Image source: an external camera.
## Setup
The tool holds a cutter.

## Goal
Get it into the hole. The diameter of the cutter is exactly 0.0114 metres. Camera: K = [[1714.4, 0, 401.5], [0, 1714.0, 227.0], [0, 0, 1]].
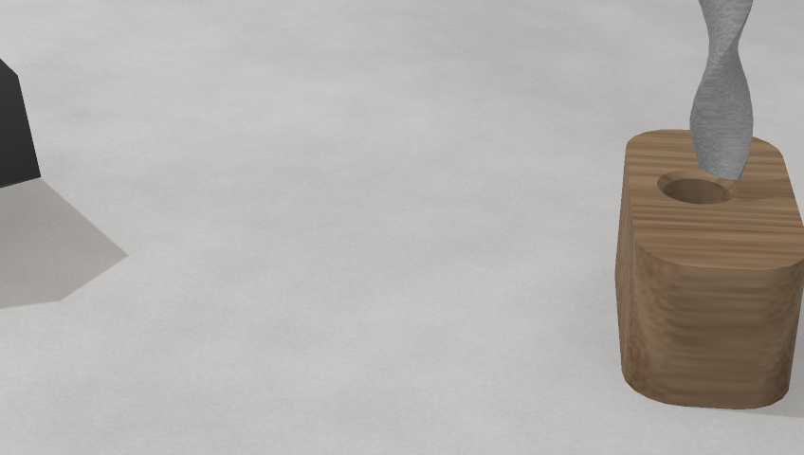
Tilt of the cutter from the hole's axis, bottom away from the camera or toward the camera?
Toward

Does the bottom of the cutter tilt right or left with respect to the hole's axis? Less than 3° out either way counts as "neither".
Right

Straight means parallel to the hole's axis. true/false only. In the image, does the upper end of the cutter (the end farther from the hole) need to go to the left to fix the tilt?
false
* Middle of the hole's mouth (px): (697, 186)
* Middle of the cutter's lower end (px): (720, 171)
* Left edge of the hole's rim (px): (664, 183)
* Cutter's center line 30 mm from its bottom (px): (724, 9)
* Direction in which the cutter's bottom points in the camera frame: [0.04, 0.94, 0.34]
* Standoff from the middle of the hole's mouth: 3.3 mm
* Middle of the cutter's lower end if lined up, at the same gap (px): (699, 170)
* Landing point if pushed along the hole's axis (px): (718, 187)
